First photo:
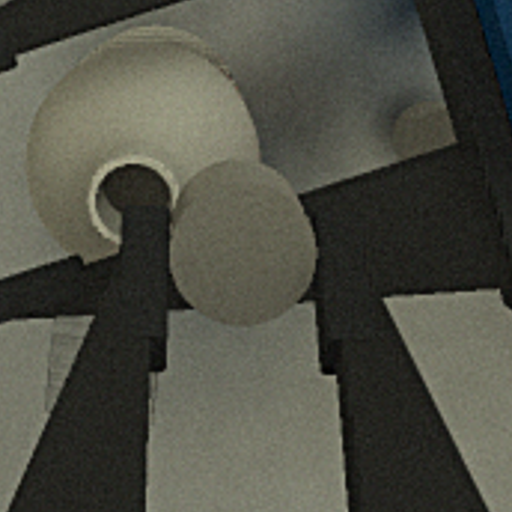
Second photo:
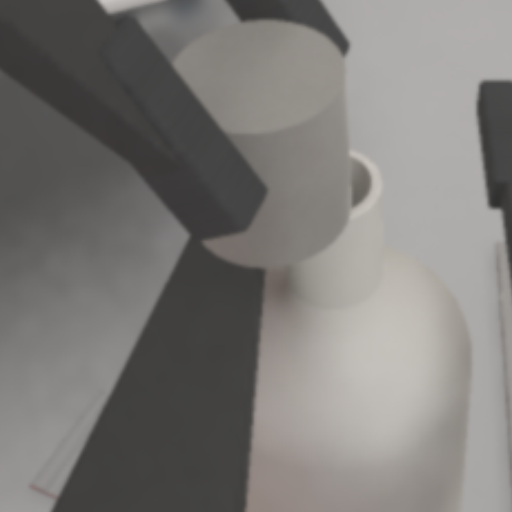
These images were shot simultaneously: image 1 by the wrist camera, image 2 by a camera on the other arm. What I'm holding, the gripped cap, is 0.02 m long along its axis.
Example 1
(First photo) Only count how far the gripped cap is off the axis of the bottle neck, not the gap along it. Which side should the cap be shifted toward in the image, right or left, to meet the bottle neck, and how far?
Left, 14.6 mm

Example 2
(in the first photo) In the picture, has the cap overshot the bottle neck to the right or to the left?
It has overshot to the right.

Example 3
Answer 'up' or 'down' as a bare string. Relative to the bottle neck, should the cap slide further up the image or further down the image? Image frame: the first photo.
up

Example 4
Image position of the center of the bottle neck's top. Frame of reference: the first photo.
x=133, y=201

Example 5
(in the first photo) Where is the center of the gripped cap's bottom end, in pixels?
x=237, y=223

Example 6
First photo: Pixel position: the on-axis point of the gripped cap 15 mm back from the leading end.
x=241, y=246

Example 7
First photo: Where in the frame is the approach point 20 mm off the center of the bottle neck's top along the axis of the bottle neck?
x=127, y=228

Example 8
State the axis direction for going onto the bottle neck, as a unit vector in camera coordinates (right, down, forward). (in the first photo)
[-0.04, -0.18, 0.98]

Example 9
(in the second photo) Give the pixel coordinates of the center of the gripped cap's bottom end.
x=272, y=207

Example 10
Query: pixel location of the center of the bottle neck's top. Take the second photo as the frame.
x=329, y=182

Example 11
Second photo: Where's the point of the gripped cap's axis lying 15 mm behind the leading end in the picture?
x=261, y=109

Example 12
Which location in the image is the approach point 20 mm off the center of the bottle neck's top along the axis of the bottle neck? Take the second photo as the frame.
x=321, y=63

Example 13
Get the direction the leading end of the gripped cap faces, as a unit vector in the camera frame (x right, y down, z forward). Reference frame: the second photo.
[0.01, 0.77, 0.64]

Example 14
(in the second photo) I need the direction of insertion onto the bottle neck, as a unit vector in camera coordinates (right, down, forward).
[0.01, 0.77, 0.64]

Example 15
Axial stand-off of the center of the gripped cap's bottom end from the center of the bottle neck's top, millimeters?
9.9 mm

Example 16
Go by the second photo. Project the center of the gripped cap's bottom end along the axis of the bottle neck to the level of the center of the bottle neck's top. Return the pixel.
x=279, y=264

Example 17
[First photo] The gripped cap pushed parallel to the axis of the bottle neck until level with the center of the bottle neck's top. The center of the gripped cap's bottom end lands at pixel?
x=234, y=210
